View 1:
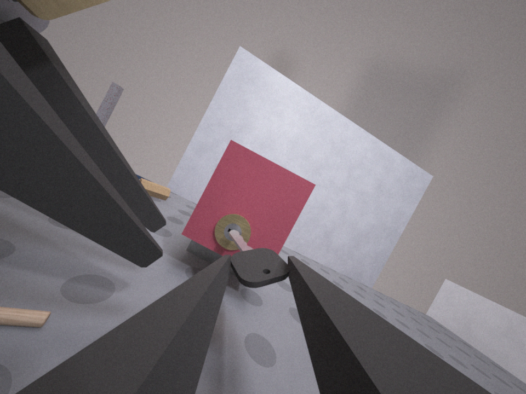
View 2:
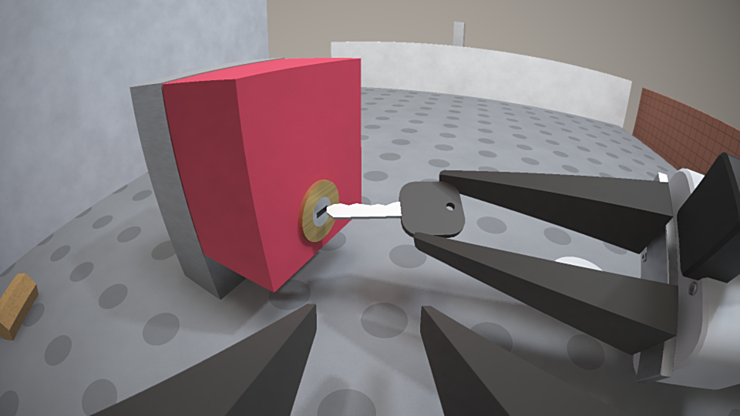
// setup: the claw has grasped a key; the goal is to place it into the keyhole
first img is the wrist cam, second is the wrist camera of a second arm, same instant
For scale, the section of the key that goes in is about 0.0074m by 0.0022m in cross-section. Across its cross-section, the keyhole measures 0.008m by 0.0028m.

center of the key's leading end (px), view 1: (232, 231)
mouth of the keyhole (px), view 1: (232, 232)
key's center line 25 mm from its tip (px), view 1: (245, 247)
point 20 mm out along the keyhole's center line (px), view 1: (228, 238)
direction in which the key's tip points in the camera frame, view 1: [-0.44, -0.24, 0.87]
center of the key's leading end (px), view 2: (327, 211)
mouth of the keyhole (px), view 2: (322, 211)
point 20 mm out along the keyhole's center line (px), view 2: (362, 223)
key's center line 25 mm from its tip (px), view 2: (385, 209)
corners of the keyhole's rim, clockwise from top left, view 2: (316, 213), (326, 204), (327, 210), (316, 218)
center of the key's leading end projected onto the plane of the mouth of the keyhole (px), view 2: (321, 209)
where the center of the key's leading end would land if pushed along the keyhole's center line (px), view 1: (233, 230)
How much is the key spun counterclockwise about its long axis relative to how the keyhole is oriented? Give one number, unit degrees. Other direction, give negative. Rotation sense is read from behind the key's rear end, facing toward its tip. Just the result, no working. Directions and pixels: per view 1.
27
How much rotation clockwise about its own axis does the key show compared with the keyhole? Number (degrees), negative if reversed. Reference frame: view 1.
-27
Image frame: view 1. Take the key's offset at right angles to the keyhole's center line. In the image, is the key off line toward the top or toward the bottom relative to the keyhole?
Toward the top
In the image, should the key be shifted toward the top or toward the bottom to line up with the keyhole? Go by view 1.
Toward the bottom
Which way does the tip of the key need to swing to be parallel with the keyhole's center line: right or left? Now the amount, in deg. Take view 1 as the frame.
right, 26 degrees
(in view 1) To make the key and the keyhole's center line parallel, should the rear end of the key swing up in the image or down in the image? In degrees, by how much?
up, 13 degrees
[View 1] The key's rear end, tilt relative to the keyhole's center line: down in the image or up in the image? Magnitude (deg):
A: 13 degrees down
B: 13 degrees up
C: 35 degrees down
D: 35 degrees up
A
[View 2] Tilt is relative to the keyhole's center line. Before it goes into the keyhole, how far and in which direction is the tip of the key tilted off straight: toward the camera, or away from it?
24° toward the camera
